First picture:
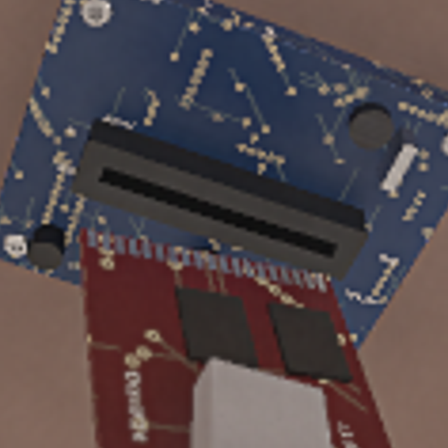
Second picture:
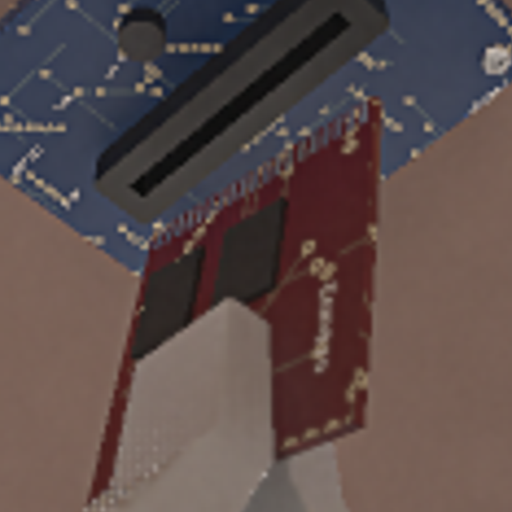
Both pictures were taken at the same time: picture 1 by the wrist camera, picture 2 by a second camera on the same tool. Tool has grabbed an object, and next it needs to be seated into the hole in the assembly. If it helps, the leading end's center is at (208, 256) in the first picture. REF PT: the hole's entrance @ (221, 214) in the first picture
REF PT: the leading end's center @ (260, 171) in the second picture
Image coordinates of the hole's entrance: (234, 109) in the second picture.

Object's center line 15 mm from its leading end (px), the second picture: (245, 261)

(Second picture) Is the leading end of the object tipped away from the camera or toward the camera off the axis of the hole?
Toward

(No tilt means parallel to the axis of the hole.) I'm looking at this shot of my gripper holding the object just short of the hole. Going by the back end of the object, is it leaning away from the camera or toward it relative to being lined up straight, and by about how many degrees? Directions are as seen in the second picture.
Away from the camera, 8°
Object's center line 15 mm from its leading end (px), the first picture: (225, 328)
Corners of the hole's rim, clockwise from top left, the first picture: (104, 166), (339, 245), (331, 258), (98, 181)

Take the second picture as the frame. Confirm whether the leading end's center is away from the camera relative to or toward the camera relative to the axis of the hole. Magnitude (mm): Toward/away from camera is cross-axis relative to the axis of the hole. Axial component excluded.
Toward, 0.2 mm

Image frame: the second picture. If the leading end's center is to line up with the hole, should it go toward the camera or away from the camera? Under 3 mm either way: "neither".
neither
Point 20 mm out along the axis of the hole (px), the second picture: (235, 199)

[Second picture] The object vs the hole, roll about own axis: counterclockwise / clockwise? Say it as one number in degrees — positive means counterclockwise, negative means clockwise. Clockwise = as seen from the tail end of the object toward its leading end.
0
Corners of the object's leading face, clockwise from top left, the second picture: (154, 231), (373, 94), (382, 102), (162, 237)
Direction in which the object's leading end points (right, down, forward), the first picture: [-0.18, -0.58, 0.79]
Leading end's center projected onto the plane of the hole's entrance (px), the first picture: (211, 200)

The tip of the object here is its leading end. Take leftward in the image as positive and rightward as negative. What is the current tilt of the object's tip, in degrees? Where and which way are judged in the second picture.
-8°

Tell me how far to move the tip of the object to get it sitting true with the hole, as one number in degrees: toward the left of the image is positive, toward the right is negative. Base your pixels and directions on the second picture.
8°
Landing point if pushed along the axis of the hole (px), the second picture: (257, 107)
